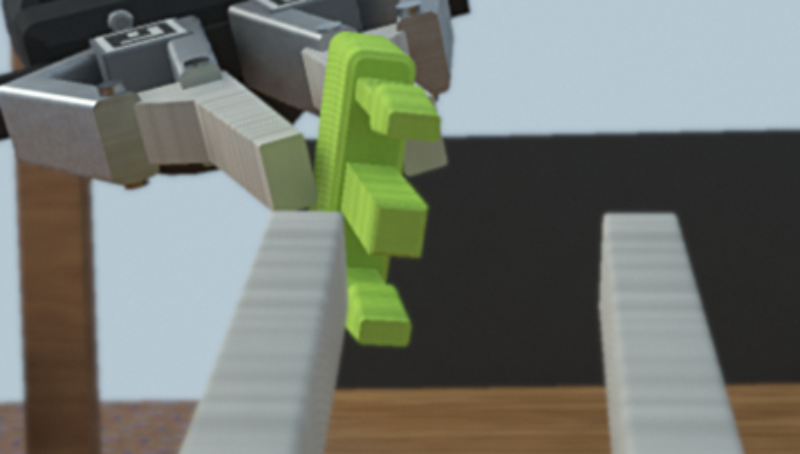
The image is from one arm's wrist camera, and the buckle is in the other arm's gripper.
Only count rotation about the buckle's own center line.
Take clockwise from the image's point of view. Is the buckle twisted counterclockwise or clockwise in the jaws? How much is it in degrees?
20 degrees clockwise
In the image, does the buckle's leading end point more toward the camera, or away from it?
Toward
